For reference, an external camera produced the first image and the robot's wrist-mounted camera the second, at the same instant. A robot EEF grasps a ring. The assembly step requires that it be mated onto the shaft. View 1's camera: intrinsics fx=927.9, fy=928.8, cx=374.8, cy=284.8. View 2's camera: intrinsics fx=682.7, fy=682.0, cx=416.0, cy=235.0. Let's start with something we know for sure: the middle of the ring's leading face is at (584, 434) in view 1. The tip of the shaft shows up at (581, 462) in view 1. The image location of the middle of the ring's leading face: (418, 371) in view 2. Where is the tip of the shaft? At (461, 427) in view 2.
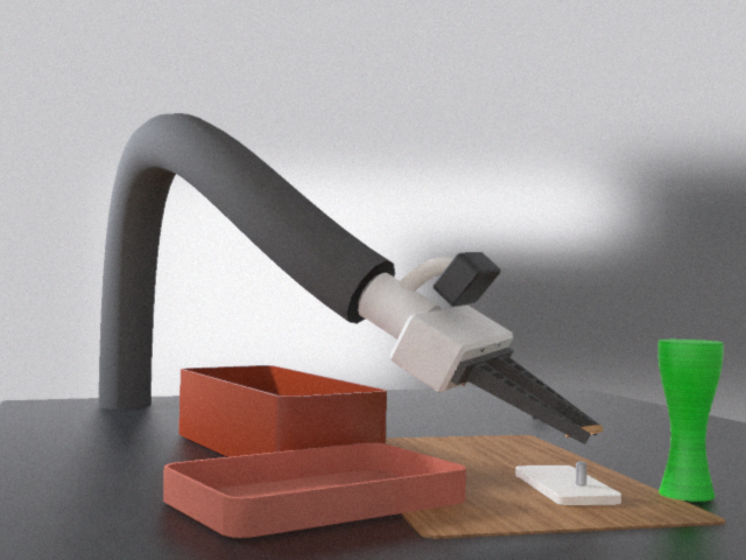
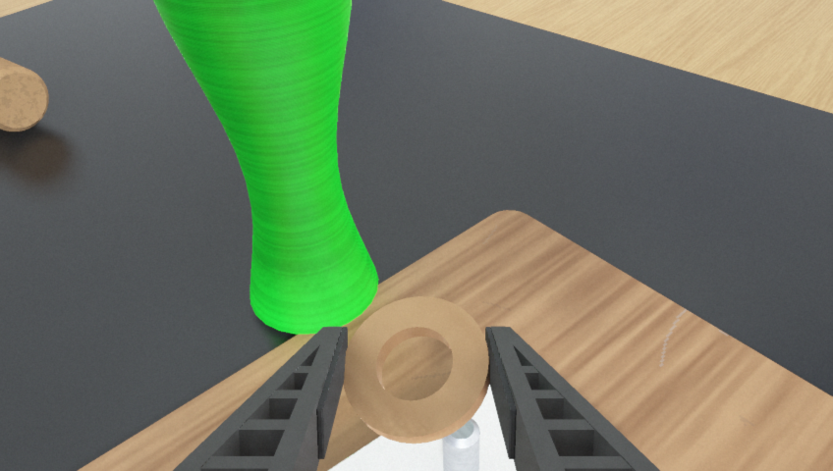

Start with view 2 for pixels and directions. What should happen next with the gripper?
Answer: Tilt the ring's top 10° right and 16° away from the camera, pivoting on its bottom. Move the ring 0.8 cm right. Then slide it straight on.
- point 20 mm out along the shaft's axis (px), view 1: (582, 434)
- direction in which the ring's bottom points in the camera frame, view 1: [0.14, 0.95, -0.27]
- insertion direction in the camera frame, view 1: [-0.02, 1.00, 0.01]
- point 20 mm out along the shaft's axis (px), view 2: (460, 365)
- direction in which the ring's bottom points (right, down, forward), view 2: [0.22, 0.55, 0.81]
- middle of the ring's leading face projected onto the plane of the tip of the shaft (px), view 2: (422, 430)
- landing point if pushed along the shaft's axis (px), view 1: (583, 460)
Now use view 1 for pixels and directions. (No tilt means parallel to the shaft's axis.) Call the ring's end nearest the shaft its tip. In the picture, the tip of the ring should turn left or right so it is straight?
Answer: left
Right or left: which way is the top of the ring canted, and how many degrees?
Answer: Left, 12 degrees
